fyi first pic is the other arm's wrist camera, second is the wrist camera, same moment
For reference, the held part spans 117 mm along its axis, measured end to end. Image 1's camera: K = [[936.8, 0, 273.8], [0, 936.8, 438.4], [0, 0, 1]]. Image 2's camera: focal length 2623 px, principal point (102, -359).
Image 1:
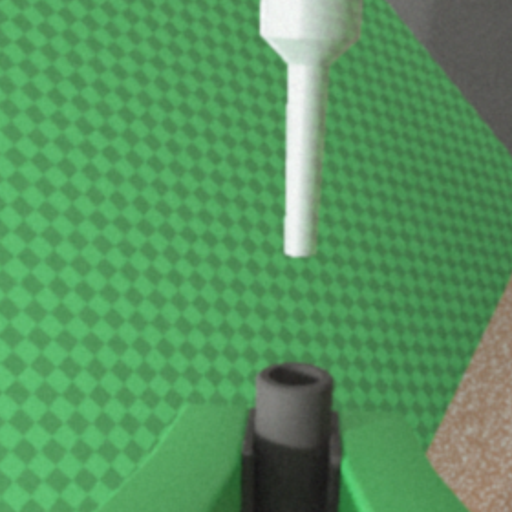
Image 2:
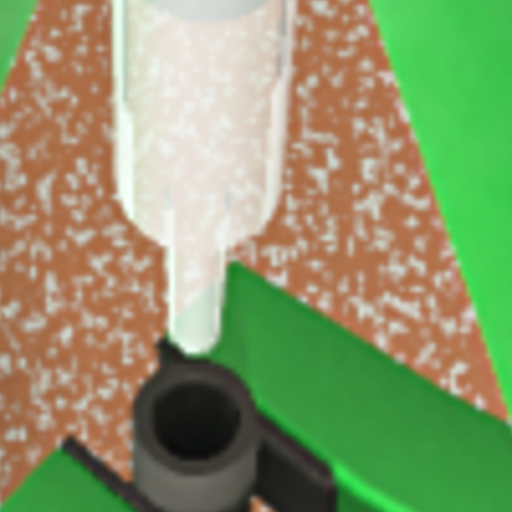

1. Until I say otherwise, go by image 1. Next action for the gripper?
It's lined up and straight, so guide it straight in.
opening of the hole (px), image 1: (295, 375)
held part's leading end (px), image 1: (300, 252)
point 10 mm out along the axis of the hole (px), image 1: (298, 302)
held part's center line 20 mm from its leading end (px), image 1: (308, 79)
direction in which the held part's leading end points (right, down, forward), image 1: [-0.03, 0.89, 0.45]
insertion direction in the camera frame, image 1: [-0.03, 0.89, 0.45]
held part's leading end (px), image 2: (194, 329)
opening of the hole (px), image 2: (194, 417)
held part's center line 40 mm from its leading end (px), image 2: (202, 61)
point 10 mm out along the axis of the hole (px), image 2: (196, 366)
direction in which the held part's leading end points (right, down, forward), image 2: [0.01, 0.62, 0.79]
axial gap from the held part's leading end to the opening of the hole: 16 mm
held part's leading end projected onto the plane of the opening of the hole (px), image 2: (192, 414)
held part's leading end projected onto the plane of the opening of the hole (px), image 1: (295, 374)
